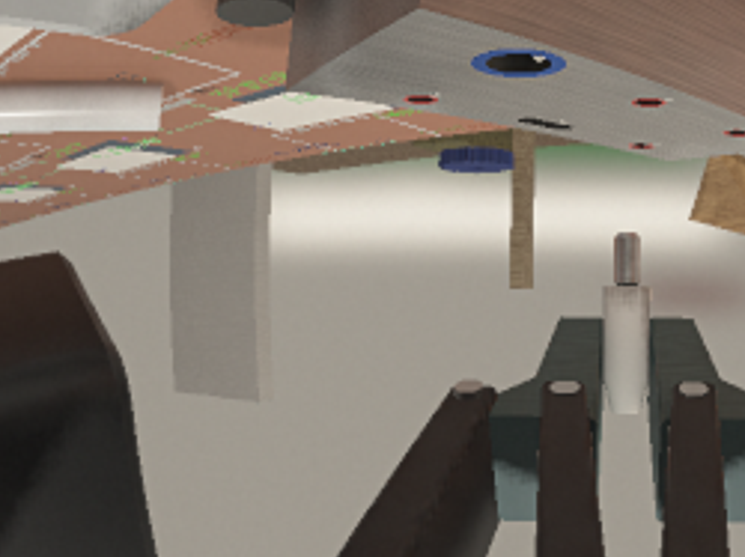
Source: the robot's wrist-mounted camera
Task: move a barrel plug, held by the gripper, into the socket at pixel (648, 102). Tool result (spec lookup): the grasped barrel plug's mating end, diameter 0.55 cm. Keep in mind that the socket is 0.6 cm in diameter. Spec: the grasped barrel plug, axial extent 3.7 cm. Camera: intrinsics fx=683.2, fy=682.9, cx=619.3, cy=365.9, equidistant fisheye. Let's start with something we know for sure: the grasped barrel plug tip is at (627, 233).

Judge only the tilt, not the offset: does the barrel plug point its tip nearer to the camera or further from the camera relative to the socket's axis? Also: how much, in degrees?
0.0 deg

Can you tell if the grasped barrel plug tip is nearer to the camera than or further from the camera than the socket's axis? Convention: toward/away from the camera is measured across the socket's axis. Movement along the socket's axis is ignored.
nearer
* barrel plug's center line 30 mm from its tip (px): (625, 377)
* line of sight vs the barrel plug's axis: 85.9 deg
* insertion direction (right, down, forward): [0.01, -0.99, -0.12]
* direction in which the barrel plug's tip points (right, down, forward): [0.01, -0.99, -0.12]
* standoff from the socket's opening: 31 mm
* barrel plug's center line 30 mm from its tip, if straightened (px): (625, 377)
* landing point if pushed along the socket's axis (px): (629, 87)
